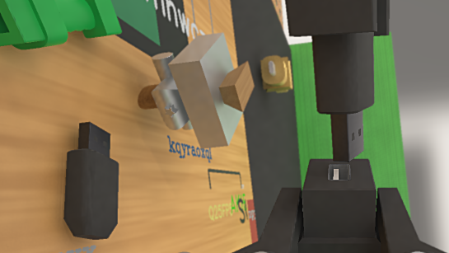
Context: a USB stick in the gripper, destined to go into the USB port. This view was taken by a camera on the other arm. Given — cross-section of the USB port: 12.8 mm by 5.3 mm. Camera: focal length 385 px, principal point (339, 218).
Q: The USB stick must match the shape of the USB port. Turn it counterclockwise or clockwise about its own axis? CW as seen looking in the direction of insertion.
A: Counterclockwise
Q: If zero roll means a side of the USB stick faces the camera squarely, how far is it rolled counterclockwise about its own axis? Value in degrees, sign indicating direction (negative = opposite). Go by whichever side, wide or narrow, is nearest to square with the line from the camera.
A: -20
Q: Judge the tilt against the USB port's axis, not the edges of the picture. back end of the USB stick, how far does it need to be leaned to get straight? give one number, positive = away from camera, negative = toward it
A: -2°
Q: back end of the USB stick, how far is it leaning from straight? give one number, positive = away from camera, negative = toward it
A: +2°
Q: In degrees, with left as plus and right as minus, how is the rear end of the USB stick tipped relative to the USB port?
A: +3°
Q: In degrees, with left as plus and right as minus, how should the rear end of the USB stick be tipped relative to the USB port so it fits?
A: -3°
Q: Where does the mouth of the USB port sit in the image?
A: (339, 171)
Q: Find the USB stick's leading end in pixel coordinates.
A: (349, 156)
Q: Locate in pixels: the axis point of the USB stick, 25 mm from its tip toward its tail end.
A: (344, 52)
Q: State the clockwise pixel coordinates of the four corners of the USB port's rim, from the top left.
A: (330, 164), (348, 164), (349, 180), (328, 180)
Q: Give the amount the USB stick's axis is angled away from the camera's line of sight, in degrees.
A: 76 deg
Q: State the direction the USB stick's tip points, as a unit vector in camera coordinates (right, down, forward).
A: [0.05, 0.92, 0.39]
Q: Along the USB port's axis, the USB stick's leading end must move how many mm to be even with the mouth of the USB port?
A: 4 mm
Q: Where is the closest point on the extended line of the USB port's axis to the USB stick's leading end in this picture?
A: (339, 156)
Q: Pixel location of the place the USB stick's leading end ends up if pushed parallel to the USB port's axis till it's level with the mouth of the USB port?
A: (348, 171)
